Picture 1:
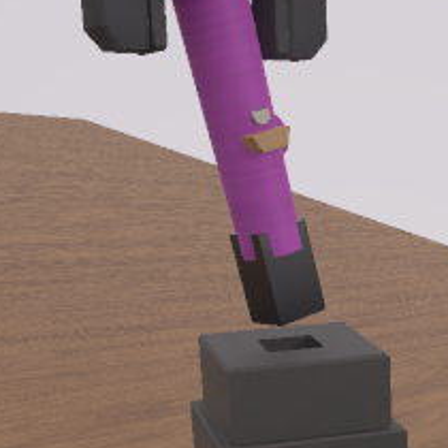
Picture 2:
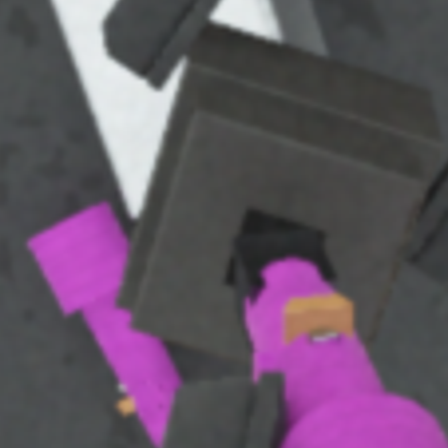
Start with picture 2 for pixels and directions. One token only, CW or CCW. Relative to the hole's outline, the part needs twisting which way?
CW
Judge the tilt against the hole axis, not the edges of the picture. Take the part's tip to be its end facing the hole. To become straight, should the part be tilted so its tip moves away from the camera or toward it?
It should be tilted so its tip moves away from the camera.
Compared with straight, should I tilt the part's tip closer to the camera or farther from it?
Farther from the camera.
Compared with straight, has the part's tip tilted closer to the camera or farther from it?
Closer to the camera.
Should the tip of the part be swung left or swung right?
It should be swung right.
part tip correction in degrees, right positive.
10
